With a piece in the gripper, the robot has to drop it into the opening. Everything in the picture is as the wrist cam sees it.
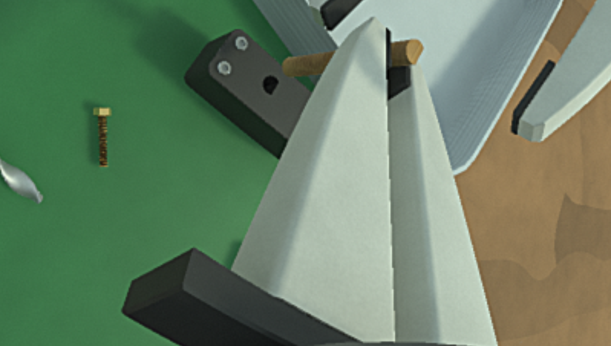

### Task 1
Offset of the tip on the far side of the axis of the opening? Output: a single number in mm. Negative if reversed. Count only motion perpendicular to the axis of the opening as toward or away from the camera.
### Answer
-1.2
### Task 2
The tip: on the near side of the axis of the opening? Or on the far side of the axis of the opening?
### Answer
Near side
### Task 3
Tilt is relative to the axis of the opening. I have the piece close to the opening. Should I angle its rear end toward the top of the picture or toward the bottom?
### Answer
Top
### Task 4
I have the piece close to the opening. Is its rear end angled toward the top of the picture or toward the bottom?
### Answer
Bottom
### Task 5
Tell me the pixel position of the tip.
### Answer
(290, 67)
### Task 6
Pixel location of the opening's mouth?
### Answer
(271, 85)
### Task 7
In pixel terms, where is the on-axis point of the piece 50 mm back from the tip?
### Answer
(381, 56)
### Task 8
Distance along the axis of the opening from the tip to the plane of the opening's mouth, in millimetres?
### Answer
18.9 mm
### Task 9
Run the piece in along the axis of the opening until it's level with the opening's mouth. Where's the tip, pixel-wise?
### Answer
(265, 74)
